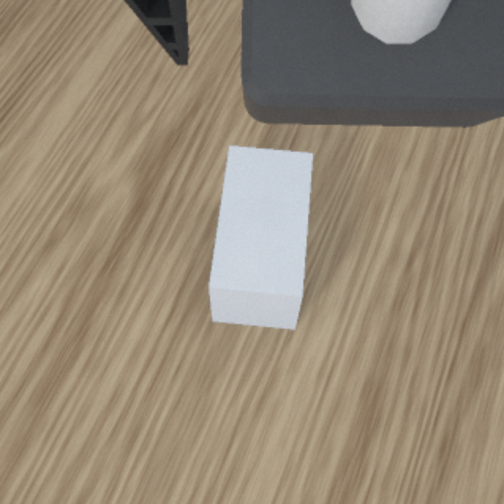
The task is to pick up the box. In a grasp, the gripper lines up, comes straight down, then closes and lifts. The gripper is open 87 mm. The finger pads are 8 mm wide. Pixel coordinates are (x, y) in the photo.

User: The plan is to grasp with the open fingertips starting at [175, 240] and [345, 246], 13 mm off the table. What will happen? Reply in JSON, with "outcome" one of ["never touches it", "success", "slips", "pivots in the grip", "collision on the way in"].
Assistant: {"outcome": "success"}
